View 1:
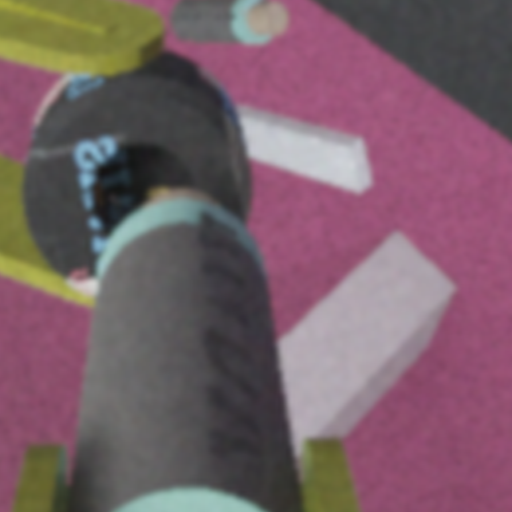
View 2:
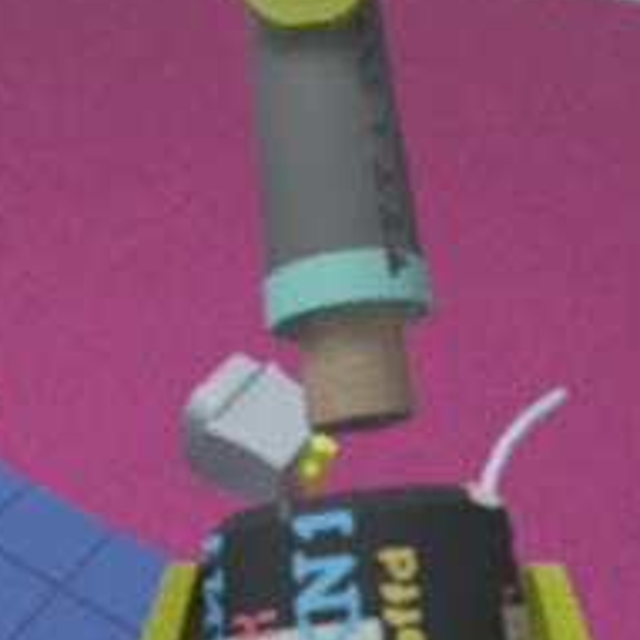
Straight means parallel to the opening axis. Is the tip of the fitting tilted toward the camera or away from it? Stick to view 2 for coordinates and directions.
away
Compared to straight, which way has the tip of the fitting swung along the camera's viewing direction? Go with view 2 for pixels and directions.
Away from the camera
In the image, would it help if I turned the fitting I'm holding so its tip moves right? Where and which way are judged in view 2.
No
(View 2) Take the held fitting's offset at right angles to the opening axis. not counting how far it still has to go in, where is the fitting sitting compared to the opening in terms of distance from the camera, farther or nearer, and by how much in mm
farther, 6.0 mm
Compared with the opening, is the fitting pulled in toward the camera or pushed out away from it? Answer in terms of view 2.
Pushed out
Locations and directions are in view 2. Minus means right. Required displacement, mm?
2.2 mm
